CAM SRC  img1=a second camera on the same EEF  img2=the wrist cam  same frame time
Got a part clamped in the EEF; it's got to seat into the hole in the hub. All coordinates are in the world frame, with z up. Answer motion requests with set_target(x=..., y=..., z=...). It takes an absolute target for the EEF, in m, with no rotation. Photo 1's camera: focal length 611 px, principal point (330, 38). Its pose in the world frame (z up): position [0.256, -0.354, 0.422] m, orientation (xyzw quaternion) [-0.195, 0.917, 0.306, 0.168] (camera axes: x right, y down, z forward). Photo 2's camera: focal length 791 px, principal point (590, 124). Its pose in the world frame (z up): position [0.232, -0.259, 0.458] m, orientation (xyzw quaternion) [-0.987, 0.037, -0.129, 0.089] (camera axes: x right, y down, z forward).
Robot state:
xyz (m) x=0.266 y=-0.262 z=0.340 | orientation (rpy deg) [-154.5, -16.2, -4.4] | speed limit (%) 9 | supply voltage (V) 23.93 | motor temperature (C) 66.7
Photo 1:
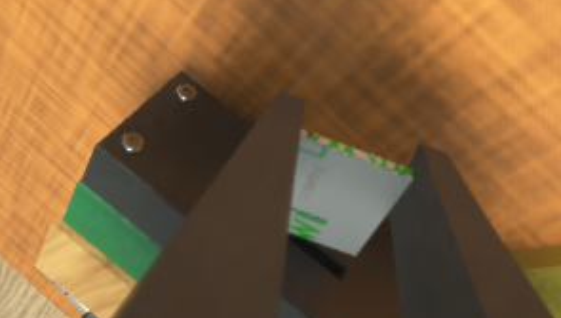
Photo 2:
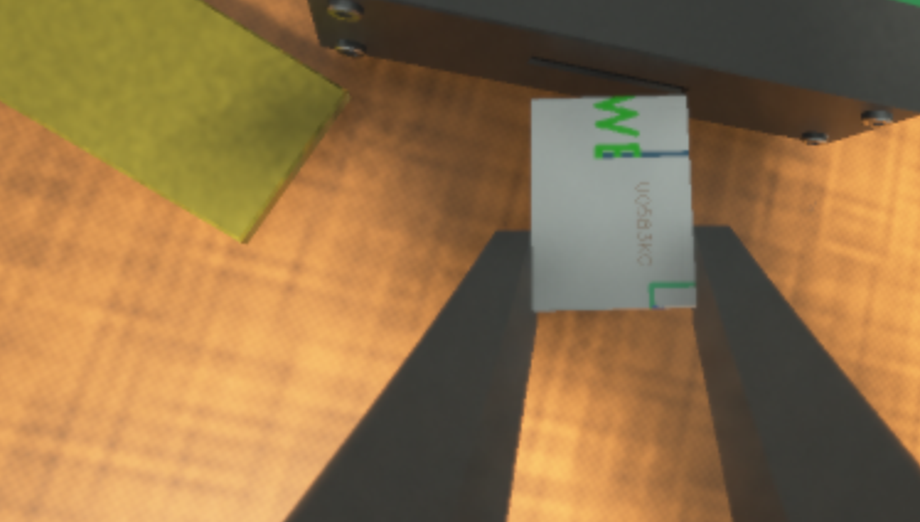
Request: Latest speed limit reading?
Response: 9%

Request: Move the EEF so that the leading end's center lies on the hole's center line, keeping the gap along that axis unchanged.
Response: set_target(x=0.266, y=-0.262, z=0.339)
